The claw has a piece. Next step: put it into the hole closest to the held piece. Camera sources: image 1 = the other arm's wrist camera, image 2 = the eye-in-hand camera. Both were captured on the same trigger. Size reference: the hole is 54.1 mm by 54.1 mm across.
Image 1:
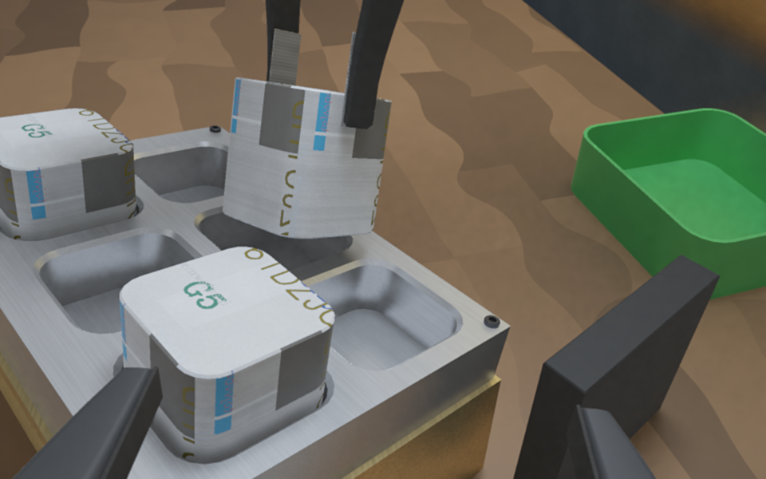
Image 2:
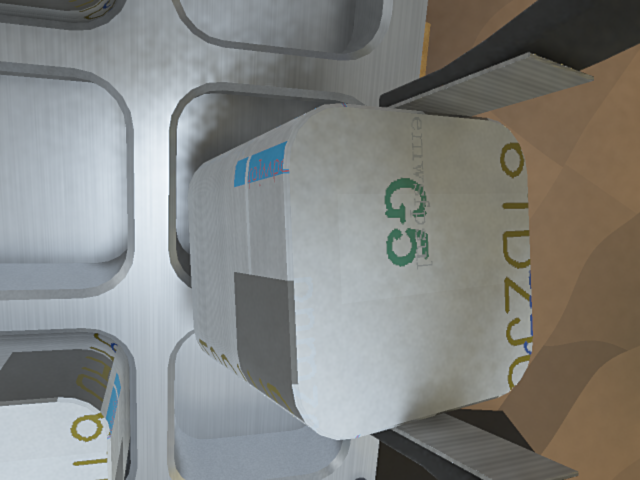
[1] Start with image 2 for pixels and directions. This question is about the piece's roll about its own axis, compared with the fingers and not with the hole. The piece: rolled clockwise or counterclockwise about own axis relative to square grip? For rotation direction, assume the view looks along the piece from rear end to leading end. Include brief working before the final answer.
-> Across its leading end, its midline runs from [283, 160] to [291, 349]
Square in the fingers, that would run from [293, 161] to [281, 350]
So it's rolled about 7° counterclockwise
=> Counterclockwise
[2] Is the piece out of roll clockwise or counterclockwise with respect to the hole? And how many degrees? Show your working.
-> Across its leading end, its midline runs from [283, 160] to [291, 349]
Matched to the hole, that would run from [285, 161] to [289, 350]
So it's rolled about 1° counterclockwise
=> 1° counterclockwise
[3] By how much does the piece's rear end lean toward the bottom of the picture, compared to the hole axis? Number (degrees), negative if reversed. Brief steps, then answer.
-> Leading end at [287, 255]
50 mm back along its center line: [405, 263]
If it were straight, that would be at [346, 333]
The difference has a component of 58.7 px toward the top of the picture
At about 5.38 px/mm, that's 58.7 / 5.38 = 10.9 mm
Its rear end leans asin(10.9 / 50) = 13° that way, so its leading end points toward the bottom of the picture
=> -13
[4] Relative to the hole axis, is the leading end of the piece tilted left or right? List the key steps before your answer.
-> Leading end at [287, 255]
50 mm back along its center line: [405, 263]
If it were straight, that would be at [346, 333]
The difference has a component of 64.1 px right
At about 5.38 px/mm, that's 64.1 / 5.38 = 11.9 mm
Its rear end leans asin(11.9 / 50) = 14° that way, so its leading end points left
=> Left
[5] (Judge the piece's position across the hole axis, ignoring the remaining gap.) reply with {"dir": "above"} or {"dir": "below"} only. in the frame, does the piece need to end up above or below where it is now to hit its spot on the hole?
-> {"dir": "above"}
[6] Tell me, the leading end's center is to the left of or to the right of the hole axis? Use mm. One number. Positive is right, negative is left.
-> 0.3
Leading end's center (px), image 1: [298, 222]
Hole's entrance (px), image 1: [274, 230]
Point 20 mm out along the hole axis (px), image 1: [277, 190]
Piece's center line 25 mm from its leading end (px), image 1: [305, 164]
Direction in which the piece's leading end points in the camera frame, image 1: [-0.15, 0.97, 0.21]
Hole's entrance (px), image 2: [277, 195]
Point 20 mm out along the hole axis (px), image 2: [292, 208]
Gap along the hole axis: 11.3 mm
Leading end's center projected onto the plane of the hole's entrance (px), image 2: [279, 244]
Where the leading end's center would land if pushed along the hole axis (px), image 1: [296, 244]
